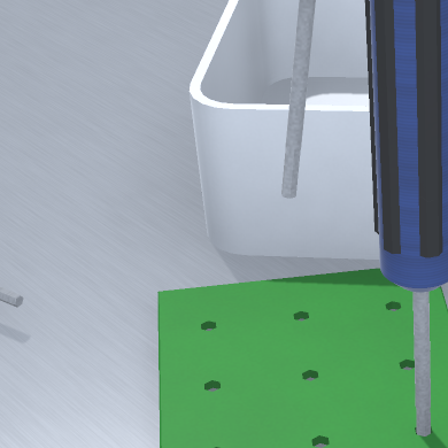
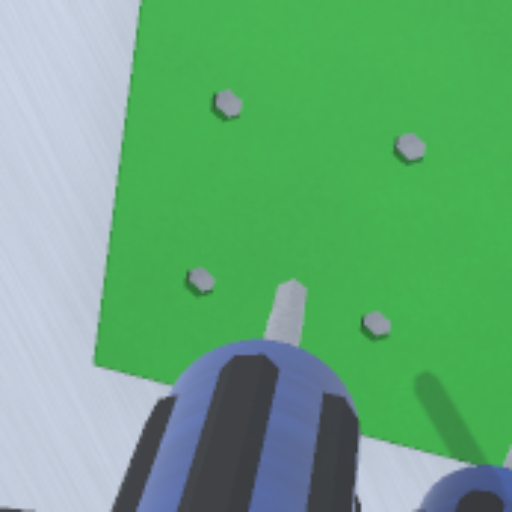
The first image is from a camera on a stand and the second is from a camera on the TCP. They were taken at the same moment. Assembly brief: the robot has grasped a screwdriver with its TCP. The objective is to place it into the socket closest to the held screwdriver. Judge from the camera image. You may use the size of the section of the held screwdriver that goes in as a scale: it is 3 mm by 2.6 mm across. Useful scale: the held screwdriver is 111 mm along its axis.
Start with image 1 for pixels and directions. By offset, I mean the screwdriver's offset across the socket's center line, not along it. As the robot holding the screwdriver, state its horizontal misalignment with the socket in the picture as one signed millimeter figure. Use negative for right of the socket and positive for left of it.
+1 mm
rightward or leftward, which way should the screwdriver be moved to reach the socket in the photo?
rightward
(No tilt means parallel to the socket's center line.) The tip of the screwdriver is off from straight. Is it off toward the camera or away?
toward
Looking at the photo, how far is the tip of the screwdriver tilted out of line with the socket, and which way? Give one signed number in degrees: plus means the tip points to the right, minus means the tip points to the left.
-10°
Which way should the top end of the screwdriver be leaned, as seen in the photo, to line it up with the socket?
Left
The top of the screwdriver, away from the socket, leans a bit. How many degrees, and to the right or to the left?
10° to the right
